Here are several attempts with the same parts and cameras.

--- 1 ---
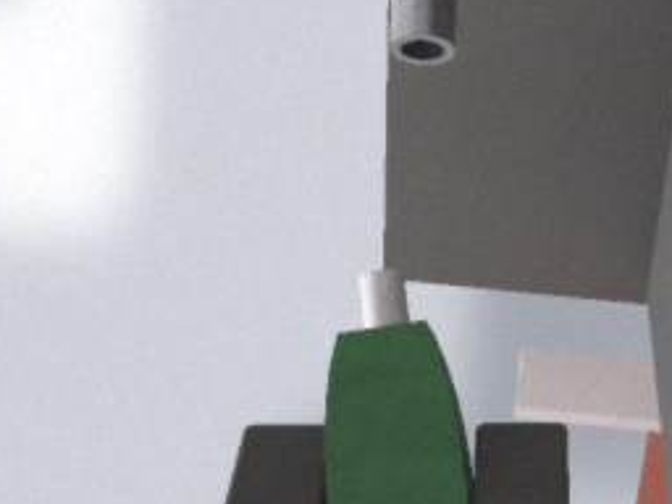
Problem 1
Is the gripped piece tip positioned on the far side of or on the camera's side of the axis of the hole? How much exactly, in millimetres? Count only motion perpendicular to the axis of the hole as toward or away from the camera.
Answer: 0.0 mm

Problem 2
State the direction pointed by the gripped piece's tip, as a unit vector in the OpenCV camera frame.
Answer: [-0.16, -0.95, 0.28]

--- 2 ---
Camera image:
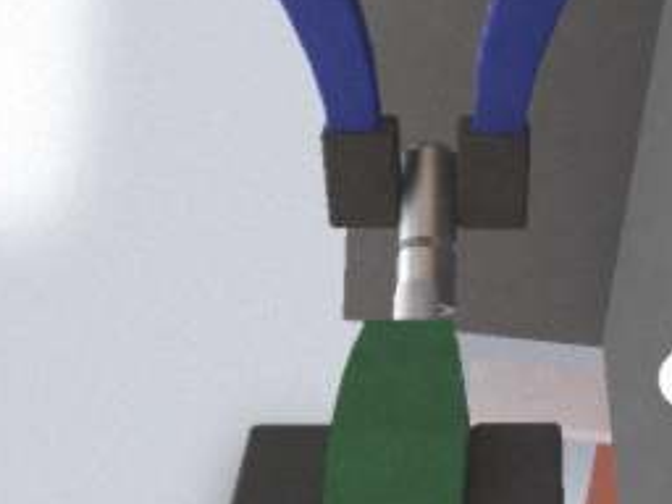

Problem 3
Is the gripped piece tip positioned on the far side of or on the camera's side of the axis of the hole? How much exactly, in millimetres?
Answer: 17.1 mm to the camera's side

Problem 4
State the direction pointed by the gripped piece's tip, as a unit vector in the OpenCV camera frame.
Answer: [-0.02, -0.82, 0.57]

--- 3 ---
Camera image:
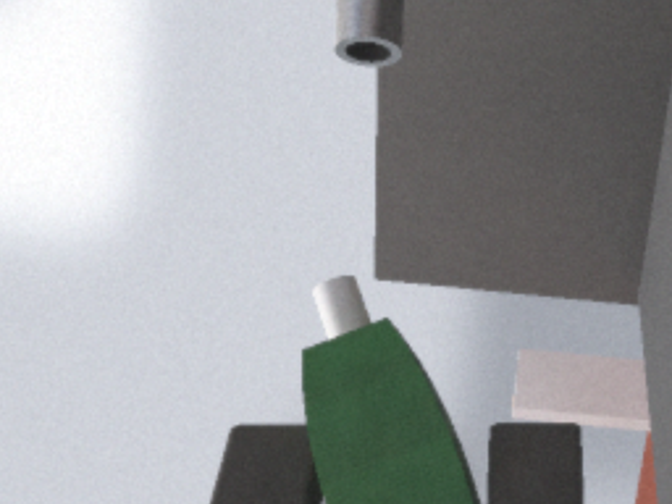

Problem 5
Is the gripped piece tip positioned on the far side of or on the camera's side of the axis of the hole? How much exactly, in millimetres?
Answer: 1.0 mm to the far side

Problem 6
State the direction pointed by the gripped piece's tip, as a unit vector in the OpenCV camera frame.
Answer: [-0.37, -0.90, 0.24]

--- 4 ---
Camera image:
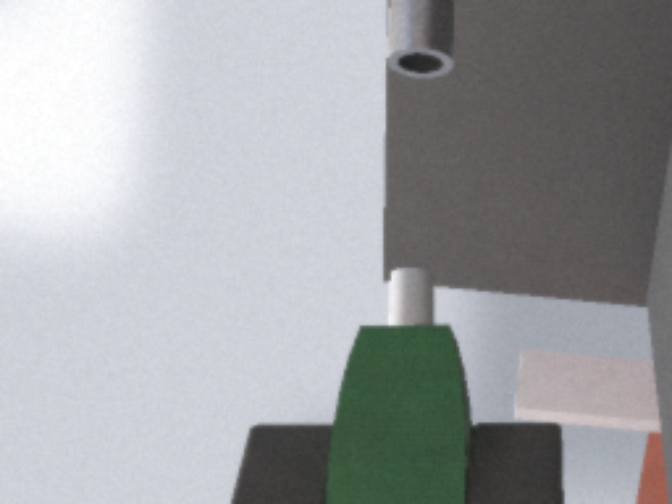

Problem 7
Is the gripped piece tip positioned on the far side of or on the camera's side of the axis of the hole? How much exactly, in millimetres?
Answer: 0.0 mm

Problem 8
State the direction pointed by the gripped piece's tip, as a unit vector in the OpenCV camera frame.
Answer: [-0.01, -0.96, 0.28]
